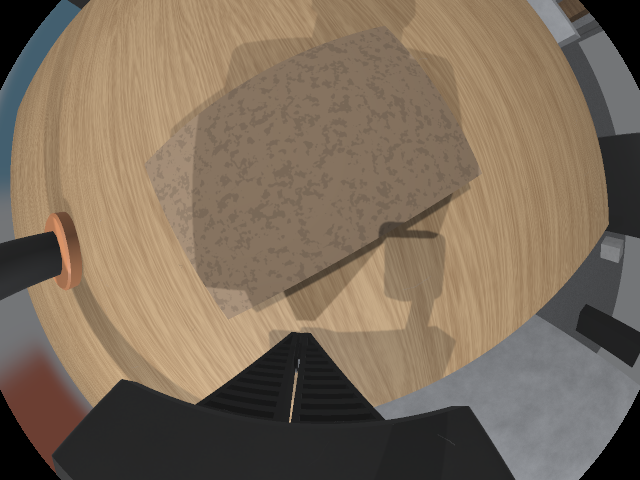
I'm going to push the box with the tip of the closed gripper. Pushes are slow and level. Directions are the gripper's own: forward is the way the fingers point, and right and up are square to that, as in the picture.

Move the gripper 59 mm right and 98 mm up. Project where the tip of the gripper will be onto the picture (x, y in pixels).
[410, 179]

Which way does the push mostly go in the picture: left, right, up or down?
up

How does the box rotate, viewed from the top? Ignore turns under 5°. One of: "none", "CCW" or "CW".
CCW
